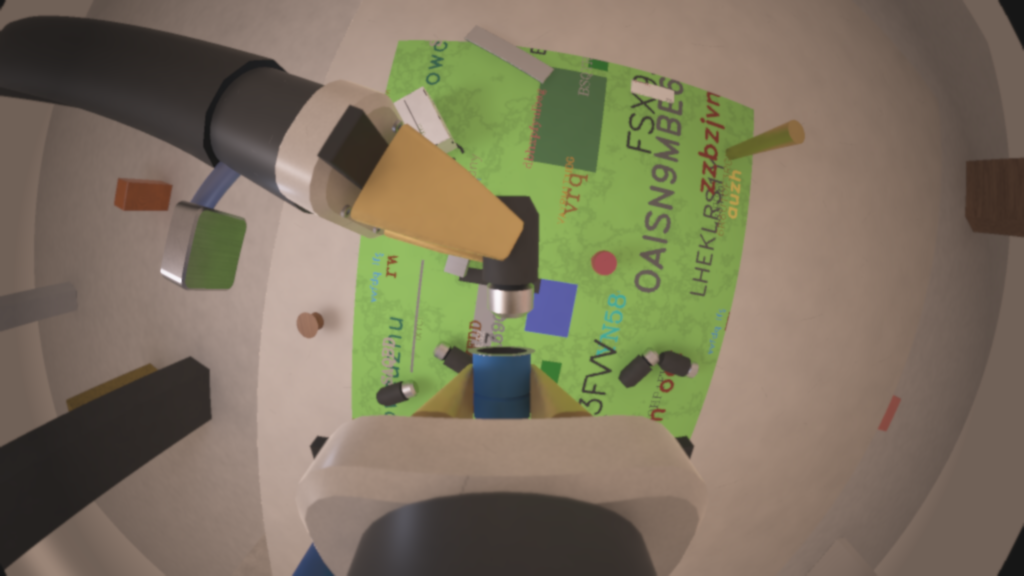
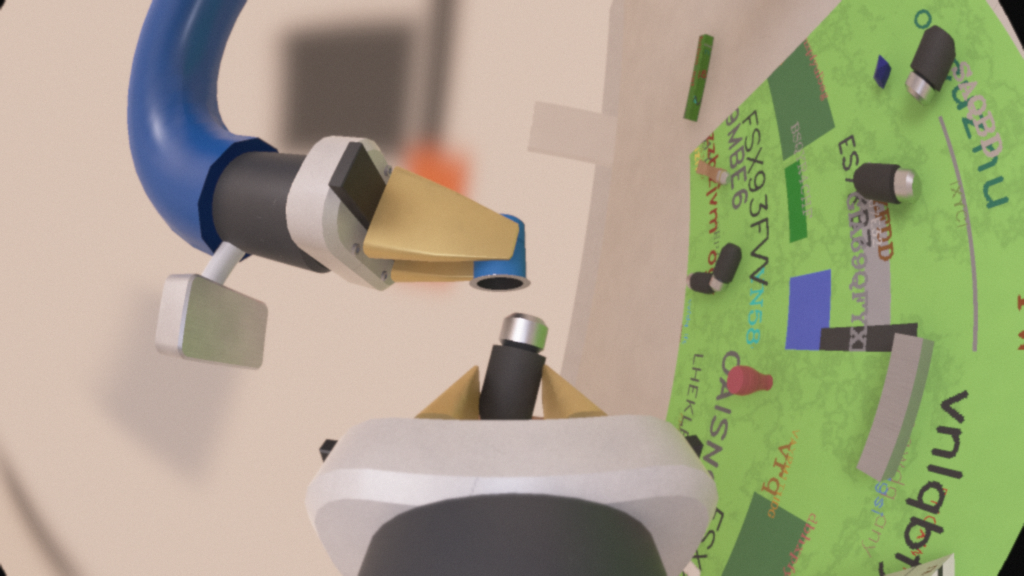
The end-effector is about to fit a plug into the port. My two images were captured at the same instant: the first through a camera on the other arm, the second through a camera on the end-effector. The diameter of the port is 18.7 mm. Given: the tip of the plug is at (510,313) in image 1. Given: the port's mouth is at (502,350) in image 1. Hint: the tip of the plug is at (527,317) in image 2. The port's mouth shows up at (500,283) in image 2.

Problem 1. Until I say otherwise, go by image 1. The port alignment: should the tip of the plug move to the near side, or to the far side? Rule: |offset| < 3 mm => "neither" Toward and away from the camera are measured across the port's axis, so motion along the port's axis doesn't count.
Near side
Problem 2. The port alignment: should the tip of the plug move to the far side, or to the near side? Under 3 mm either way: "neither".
Near side
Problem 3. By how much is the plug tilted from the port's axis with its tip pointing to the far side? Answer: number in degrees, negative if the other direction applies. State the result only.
14
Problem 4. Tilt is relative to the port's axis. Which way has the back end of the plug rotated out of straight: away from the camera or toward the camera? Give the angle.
Toward the camera, 14°
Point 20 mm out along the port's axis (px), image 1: (502,296)
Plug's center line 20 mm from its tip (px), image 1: (510,263)
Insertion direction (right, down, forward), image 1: [0.00, 1.00, -0.03]
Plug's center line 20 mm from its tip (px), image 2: (515,366)
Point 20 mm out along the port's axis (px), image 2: (500,333)
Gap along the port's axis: 13 mm
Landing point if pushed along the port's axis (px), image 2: (526,285)
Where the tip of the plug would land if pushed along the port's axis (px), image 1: (510,346)
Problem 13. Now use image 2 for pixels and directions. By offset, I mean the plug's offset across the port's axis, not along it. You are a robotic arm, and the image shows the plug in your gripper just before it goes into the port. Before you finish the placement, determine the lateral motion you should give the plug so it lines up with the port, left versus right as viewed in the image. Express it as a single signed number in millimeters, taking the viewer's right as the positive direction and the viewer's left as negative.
-11 mm
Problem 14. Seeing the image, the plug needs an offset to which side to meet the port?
The left
